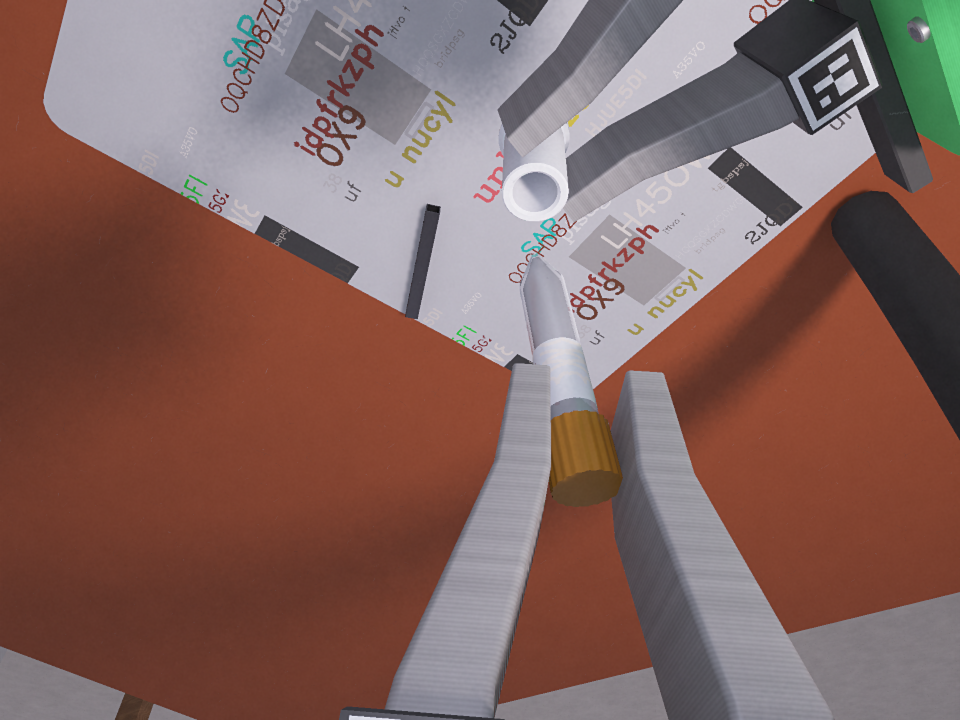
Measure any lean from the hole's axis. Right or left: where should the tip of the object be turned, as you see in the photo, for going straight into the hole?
right
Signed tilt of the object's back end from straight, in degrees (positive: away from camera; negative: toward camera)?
+4.9°
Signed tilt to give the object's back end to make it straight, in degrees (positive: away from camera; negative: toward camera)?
-4.9°
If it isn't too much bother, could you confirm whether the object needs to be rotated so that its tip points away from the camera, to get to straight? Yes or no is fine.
Yes
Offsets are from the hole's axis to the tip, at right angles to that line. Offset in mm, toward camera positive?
-2.6 mm
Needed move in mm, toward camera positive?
2.6 mm
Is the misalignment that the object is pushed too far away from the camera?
Yes
